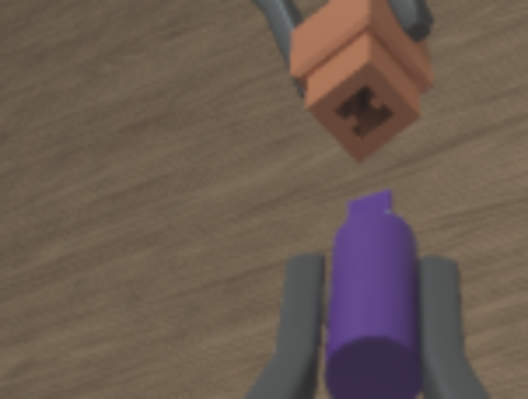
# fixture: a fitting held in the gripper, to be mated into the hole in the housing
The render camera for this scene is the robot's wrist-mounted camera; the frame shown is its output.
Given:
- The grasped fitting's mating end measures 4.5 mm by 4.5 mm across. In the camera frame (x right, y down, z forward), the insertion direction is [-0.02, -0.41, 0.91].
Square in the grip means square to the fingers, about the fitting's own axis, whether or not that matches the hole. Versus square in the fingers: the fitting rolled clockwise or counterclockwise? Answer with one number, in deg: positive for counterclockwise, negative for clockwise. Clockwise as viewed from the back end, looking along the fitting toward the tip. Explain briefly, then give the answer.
Across its tip, its midline runs from (355, 219) to (397, 206)
Square in the fingers, that would run from (354, 212) to (398, 213)
So it's rolled about 21° counterclockwise
Final answer: 21
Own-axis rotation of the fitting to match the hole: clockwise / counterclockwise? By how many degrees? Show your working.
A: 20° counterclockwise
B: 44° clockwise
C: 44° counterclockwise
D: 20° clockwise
Across its tip, its midline runs from (355, 219) to (397, 206)
Matched to the hole, that would run from (359, 225) to (393, 200)
So it's rolled about 20° clockwise
Final answer: A
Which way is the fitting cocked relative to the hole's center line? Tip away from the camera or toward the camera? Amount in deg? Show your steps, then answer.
Tip at (376, 213)
30 mm back along its center line: (373, 374)
If it were straight, that would be at (387, 386)
The difference has a component of 13.1 px toward the camera
At about 10.04 px/mm, that's 13.1 / 10.04 = 1.3 mm
Its back end leans asin(1.3 / 30) = 2° that way, so its tip points away from the camera
Final answer: away, 2°
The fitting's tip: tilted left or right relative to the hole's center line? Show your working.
Tip at (376, 213)
30 mm back along its center line: (373, 374)
If it were straight, that would be at (387, 386)
The difference has a component of 13.1 px left
At about 11.99 px/mm, that's 13.1 / 11.99 = 1.1 mm
Its back end leans asin(1.1 / 30) = 2° that way, so its tip points right
Final answer: right
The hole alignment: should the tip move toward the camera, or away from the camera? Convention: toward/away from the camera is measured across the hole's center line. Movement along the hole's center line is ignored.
away
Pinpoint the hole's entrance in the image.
(363, 112)
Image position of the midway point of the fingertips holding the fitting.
(372, 271)
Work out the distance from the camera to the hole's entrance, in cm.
18.8 cm
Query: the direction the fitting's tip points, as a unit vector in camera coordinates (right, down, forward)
[0.02, -0.37, 0.93]
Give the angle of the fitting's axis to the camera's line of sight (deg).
26°
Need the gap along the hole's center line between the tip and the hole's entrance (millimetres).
28.1 mm
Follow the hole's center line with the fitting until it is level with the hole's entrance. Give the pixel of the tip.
(369, 96)
